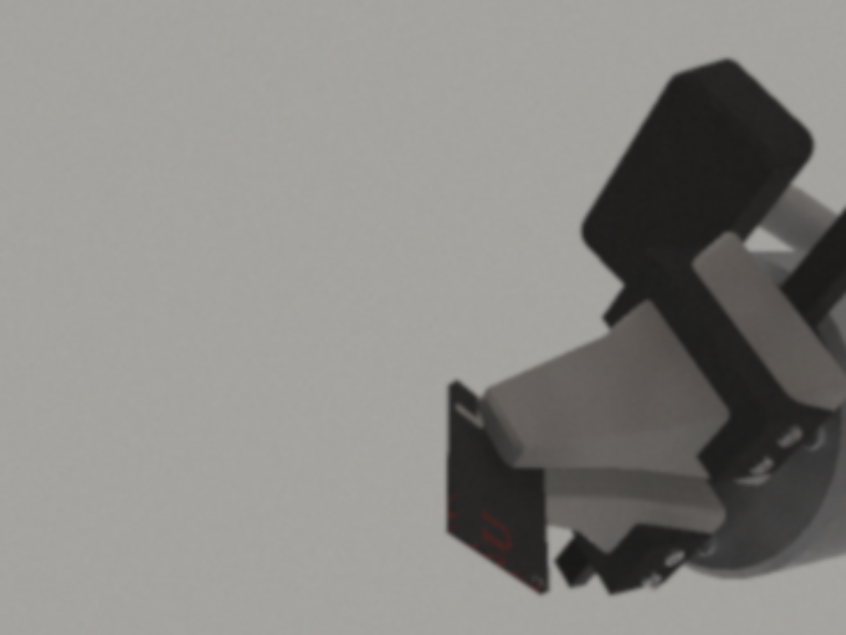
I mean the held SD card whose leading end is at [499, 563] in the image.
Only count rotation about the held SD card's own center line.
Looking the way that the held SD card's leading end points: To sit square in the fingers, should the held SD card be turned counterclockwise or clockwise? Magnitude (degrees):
clockwise, 24.7 degrees
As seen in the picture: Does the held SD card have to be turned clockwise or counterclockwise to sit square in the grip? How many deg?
counterclockwise, 24.7 degrees
